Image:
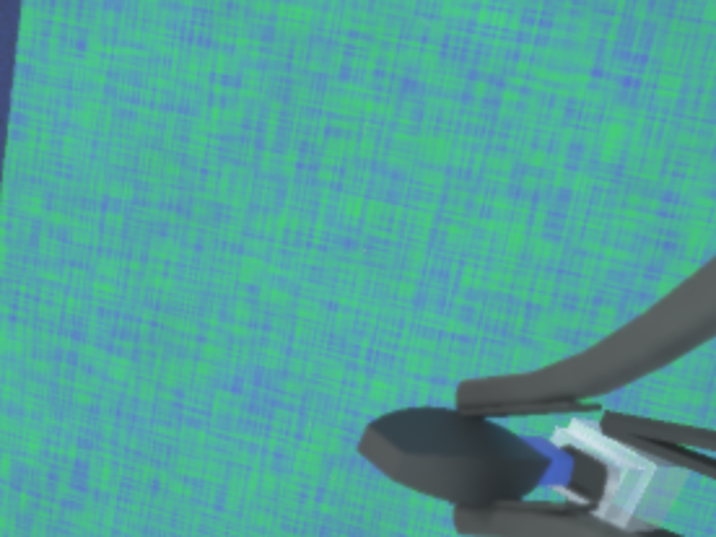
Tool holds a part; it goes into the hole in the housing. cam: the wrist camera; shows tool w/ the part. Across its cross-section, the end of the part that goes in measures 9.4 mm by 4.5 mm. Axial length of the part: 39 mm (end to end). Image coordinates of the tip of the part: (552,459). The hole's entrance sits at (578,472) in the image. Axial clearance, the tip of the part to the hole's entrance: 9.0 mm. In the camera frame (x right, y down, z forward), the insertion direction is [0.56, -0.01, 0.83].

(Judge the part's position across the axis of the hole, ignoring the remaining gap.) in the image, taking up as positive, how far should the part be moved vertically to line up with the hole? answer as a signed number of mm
-1.8 mm

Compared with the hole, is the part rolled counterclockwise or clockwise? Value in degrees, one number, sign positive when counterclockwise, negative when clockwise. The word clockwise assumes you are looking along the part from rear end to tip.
-2.5

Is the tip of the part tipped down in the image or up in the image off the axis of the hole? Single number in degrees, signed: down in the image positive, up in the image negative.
-1.3

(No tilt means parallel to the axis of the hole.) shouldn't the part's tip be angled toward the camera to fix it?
no

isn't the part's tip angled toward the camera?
yes

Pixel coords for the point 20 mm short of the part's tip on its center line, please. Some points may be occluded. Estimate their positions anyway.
(470,455)

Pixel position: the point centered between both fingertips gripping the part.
(465,457)

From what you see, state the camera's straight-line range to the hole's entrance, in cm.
17.5 cm

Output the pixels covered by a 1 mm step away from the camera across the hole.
5.7

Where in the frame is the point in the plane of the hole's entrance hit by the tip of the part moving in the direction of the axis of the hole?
(577,461)

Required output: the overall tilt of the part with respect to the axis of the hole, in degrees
8.4
